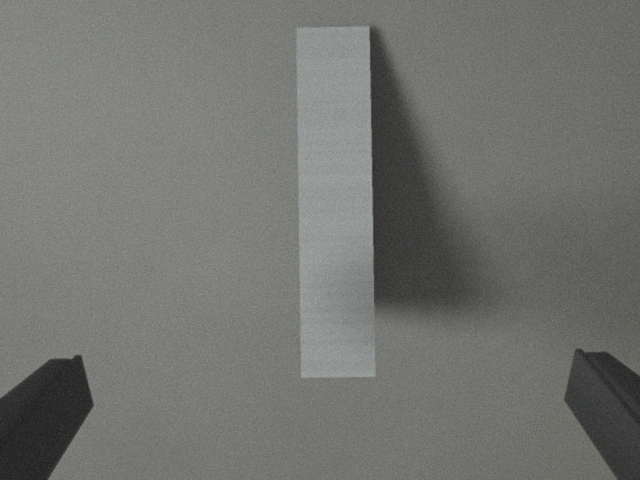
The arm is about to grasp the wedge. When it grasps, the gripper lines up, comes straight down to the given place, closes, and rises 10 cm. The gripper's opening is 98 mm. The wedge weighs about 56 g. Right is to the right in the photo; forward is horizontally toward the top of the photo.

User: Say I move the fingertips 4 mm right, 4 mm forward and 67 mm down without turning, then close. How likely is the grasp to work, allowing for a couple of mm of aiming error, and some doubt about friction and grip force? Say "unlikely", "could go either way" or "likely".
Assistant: likely

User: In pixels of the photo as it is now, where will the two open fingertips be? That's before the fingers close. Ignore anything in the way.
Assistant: (189, 239) and (488, 235)

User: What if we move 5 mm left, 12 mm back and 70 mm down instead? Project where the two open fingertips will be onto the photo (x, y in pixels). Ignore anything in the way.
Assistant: (168, 278) and (451, 273)

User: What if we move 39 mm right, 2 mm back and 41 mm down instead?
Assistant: (292, 294) and (638, 289)
